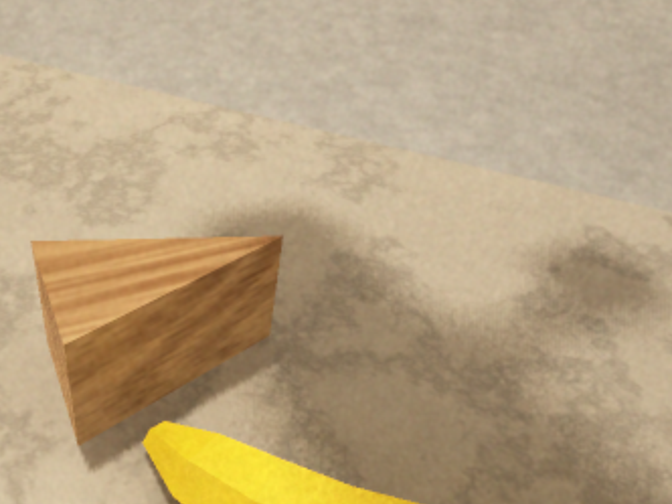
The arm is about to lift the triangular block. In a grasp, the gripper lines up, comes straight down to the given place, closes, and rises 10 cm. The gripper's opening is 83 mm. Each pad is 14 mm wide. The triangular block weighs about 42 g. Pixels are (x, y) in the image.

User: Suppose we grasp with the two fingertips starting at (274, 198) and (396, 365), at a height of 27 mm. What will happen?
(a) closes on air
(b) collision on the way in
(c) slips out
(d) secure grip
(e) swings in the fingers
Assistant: a
